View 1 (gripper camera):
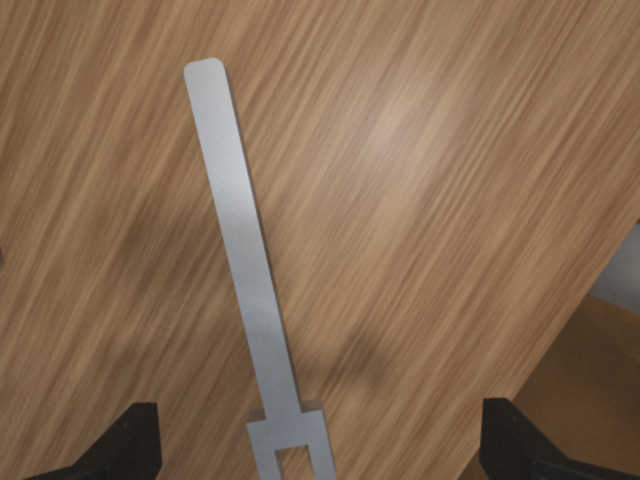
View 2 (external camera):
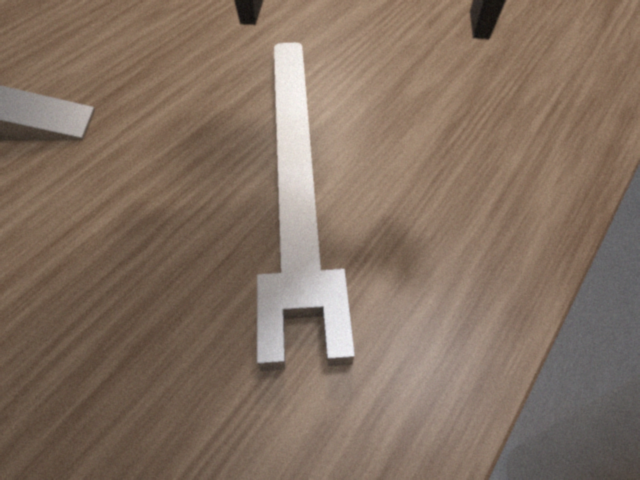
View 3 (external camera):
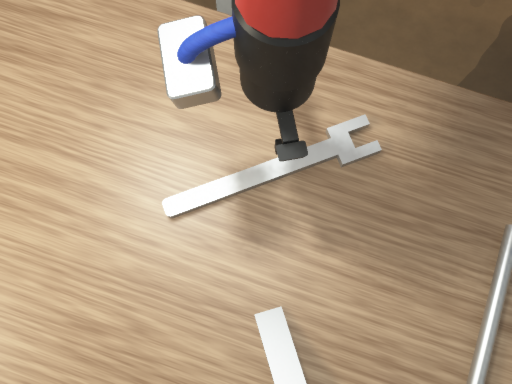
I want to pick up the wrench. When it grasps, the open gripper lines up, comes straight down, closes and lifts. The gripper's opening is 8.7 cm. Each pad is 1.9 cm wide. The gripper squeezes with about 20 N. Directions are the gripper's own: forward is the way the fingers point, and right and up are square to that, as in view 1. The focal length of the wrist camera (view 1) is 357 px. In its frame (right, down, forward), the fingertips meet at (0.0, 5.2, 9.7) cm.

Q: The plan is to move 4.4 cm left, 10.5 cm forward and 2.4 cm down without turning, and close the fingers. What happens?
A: It's held firmly, and lifts cleanly.
